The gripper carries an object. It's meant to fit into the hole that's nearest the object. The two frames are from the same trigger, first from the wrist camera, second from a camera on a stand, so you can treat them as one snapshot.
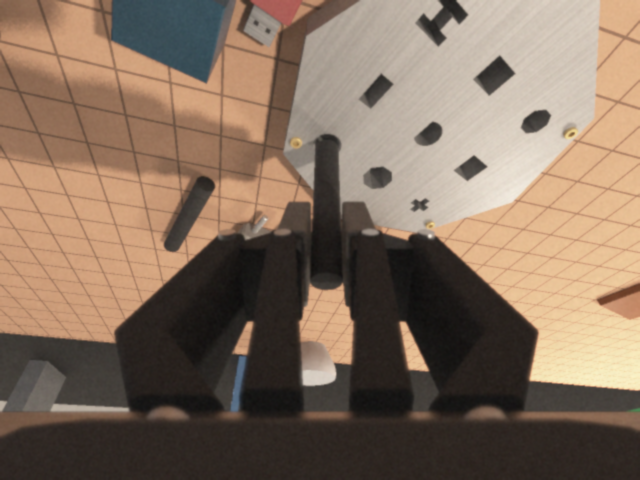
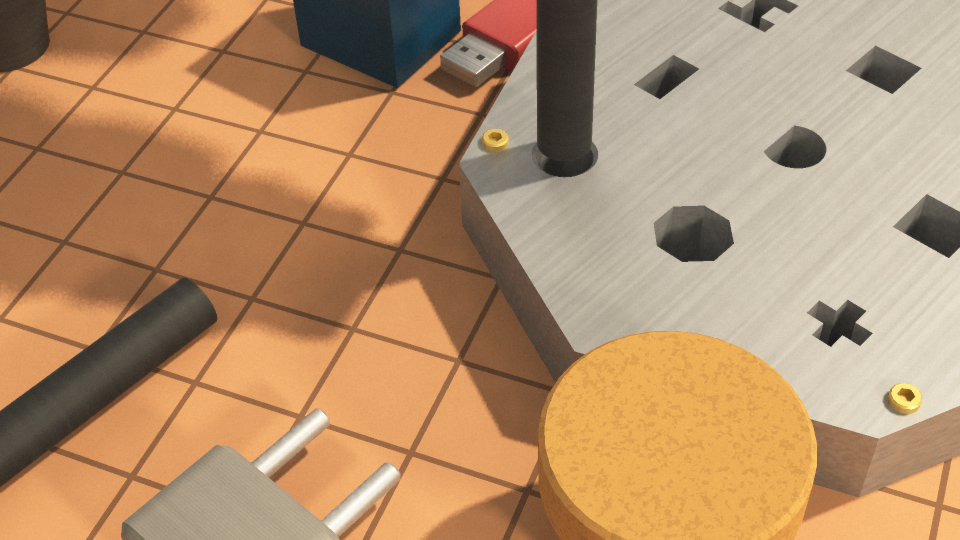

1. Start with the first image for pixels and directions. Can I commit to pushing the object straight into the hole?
Yes. It's lined up and straight, so slide it straight in.
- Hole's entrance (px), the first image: x=327, y=145
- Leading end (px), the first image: x=326, y=149
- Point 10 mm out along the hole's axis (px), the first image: x=327, y=158
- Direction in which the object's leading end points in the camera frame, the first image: [0.00, -0.79, 0.62]
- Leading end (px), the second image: x=564, y=142
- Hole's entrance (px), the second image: x=564, y=154
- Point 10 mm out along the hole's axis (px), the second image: x=565, y=119
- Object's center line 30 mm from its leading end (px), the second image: x=566, y=29
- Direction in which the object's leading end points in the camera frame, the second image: [0.03, 0.67, 0.74]
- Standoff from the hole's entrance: 3 mm
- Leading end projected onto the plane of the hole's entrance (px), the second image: x=564, y=154
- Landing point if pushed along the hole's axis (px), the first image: x=326, y=145
